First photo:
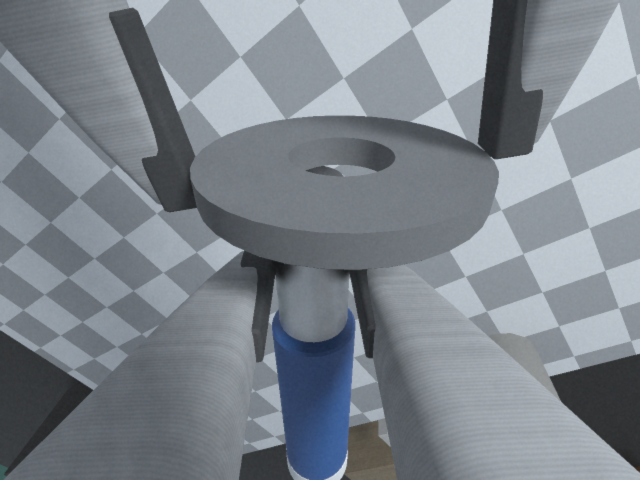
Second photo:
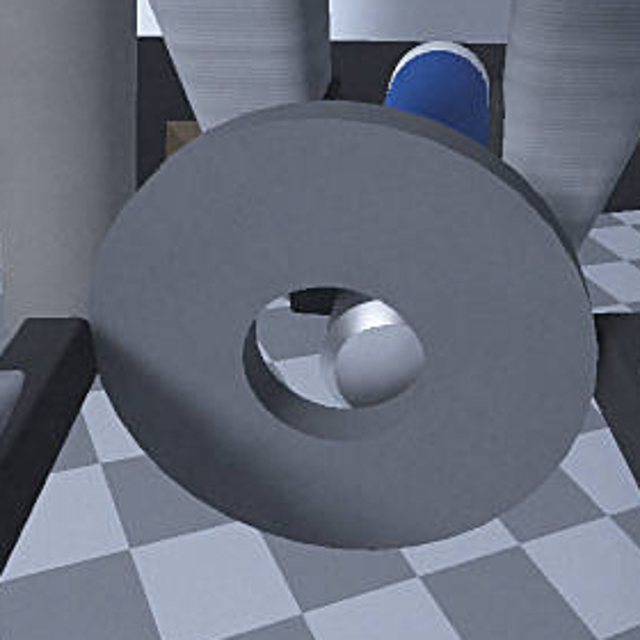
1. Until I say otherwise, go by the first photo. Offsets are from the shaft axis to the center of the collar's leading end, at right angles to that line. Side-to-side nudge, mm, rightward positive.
-5.9 mm
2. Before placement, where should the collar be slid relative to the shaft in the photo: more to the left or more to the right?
It should be slid more to the left.
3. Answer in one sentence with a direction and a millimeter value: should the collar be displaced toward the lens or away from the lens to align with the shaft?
It should be displaced 4.9 mm away from the lens.
